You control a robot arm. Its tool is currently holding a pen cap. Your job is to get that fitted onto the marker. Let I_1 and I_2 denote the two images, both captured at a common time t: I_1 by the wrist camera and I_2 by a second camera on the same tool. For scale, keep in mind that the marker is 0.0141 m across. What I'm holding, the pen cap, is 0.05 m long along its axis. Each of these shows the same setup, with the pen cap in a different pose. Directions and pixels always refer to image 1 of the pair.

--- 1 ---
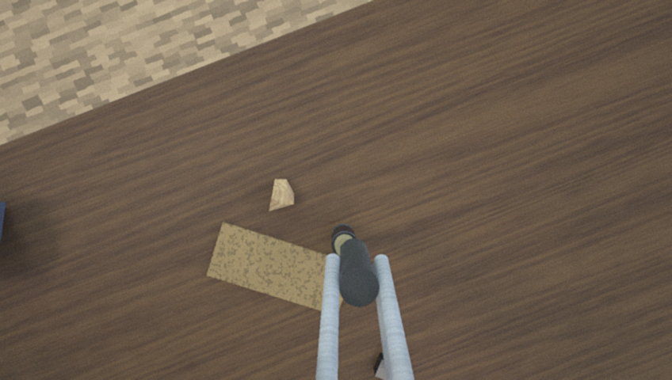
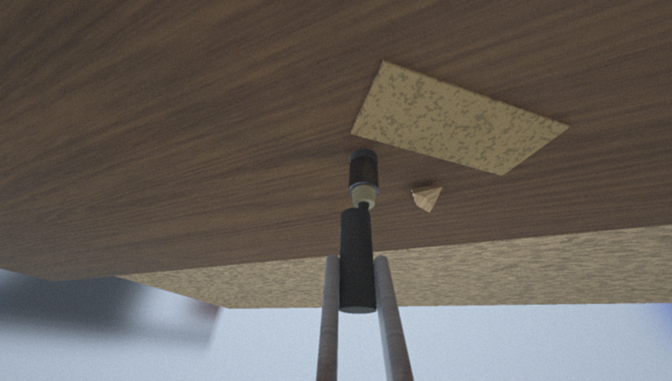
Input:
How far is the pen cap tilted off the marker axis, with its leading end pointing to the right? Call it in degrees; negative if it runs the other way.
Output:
2
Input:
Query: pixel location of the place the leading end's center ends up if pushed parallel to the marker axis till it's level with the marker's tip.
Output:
(353, 251)

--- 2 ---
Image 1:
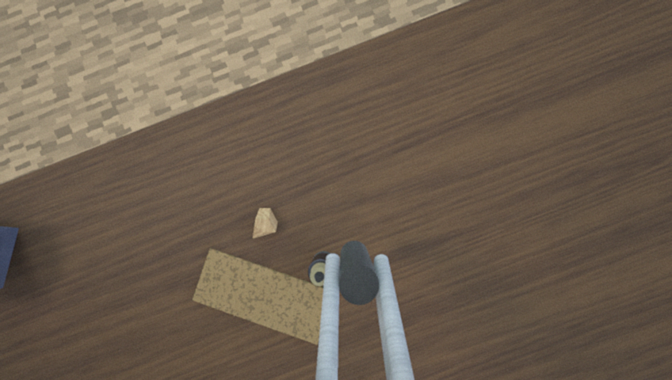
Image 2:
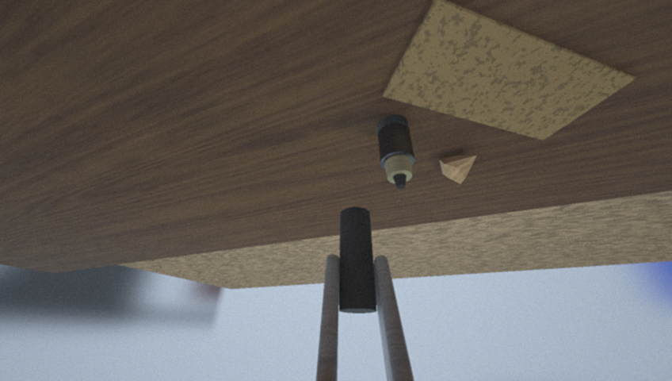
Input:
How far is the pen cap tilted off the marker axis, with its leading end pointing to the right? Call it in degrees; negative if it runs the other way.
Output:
0
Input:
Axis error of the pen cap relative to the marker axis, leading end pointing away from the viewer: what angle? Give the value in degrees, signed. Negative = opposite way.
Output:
-2
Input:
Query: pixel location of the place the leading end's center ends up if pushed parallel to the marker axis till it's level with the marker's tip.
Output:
(353, 251)

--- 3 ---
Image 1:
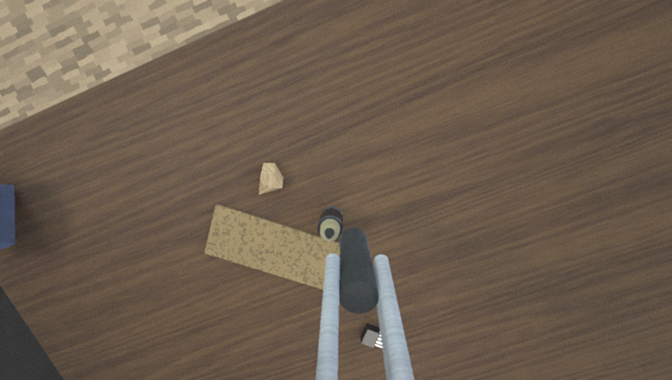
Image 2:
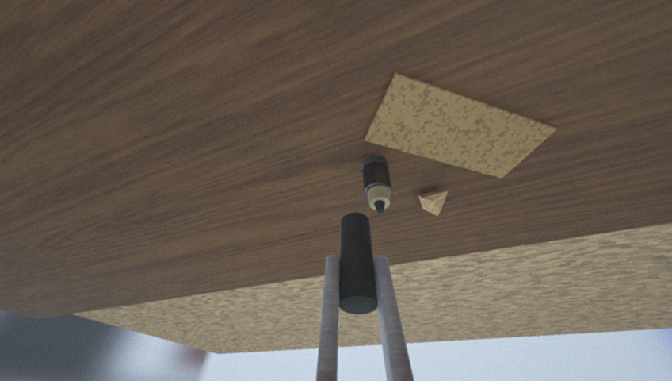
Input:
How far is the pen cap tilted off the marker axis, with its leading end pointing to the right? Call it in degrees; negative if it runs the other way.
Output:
0
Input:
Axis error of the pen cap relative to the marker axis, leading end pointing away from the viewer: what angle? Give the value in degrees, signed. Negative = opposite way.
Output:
-8
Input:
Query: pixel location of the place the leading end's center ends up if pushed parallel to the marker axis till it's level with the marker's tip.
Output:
(352, 235)

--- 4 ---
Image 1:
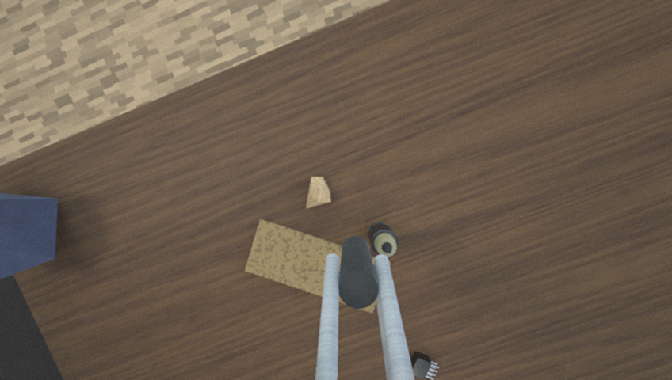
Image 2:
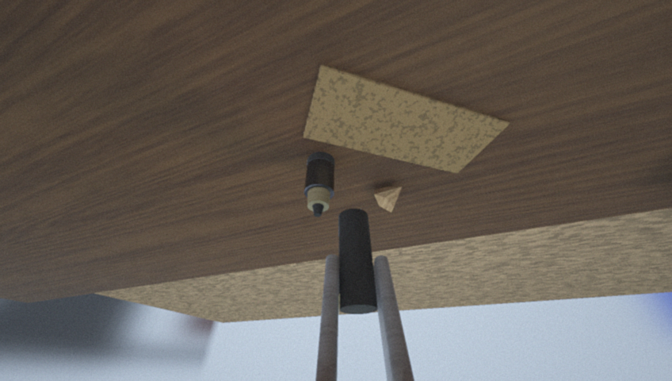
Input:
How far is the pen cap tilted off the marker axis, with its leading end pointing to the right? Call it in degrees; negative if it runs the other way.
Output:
2
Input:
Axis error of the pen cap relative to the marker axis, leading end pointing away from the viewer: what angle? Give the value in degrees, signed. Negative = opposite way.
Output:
-1
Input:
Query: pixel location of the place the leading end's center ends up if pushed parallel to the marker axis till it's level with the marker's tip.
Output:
(355, 248)

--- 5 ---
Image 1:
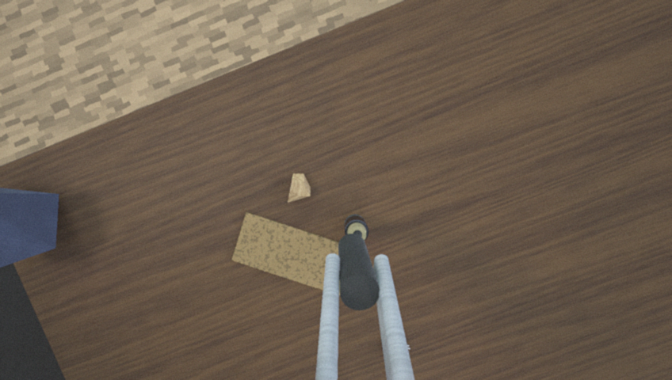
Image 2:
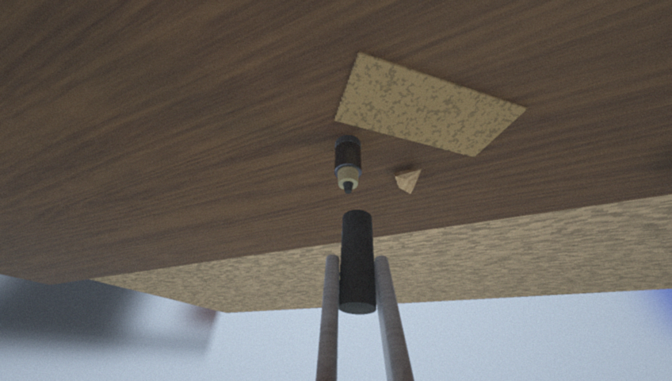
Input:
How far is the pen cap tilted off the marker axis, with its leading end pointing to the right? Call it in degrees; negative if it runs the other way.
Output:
-2
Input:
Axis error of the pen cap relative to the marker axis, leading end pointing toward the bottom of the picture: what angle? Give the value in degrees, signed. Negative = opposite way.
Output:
-7
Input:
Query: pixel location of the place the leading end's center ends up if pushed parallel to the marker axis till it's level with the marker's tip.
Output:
(350, 238)

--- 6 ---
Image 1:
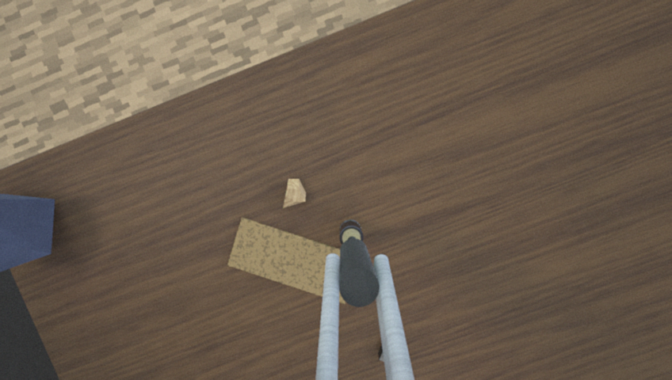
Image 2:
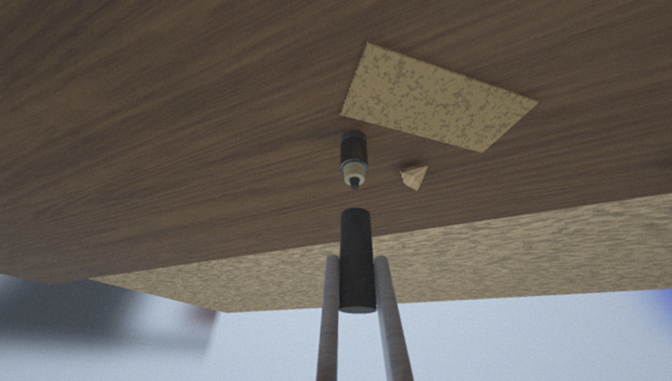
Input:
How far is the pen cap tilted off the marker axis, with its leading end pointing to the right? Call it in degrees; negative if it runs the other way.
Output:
0
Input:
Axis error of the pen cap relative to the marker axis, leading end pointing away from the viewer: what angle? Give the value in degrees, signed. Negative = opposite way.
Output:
0
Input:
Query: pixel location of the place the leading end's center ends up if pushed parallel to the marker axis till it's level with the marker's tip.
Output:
(352, 243)
